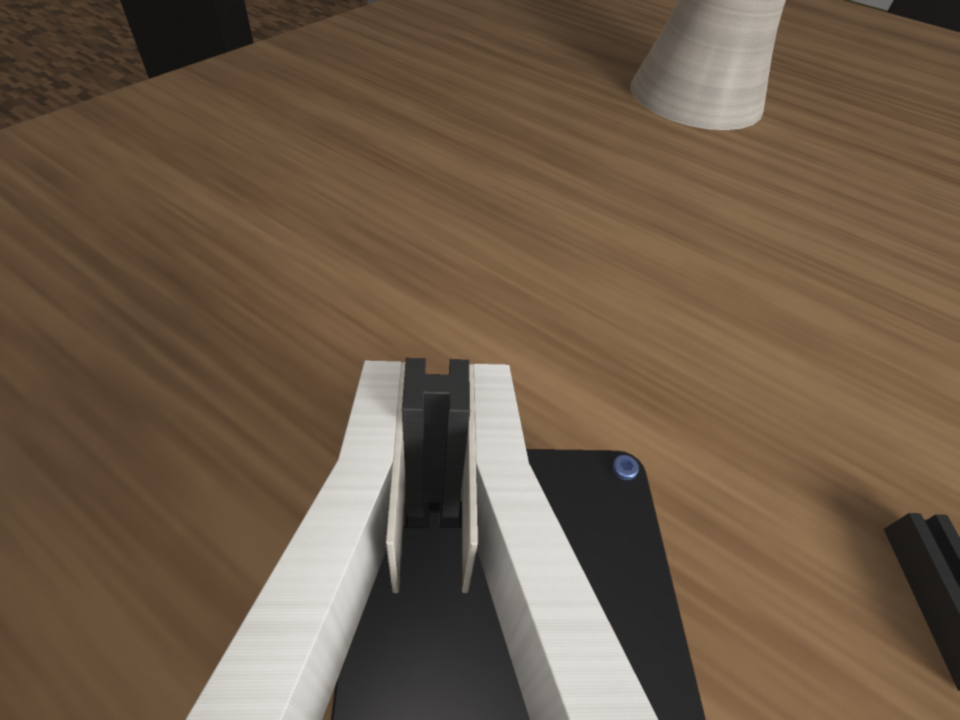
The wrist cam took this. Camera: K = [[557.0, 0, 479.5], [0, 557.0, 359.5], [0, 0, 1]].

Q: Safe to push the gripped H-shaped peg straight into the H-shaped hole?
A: Yes. It's lined up and straight, so slide it straight in.
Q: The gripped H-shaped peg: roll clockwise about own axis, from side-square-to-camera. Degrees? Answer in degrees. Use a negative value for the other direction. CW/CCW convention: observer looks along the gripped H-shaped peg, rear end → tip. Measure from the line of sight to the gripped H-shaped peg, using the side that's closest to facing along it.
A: 0
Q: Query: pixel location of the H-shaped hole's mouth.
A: (434, 500)
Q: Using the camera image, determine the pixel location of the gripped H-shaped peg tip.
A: (433, 494)
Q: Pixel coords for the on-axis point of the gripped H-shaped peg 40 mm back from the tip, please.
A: (436, 385)
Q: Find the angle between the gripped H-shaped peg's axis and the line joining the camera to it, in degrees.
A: 26°
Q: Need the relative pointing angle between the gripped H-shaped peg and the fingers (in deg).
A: 90°
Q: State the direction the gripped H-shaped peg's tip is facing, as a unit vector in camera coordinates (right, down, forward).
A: [-0.08, 0.64, 0.76]
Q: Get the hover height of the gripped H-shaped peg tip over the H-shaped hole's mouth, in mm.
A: 3.1 mm
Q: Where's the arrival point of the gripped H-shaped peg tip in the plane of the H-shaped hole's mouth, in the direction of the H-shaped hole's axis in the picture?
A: (433, 500)
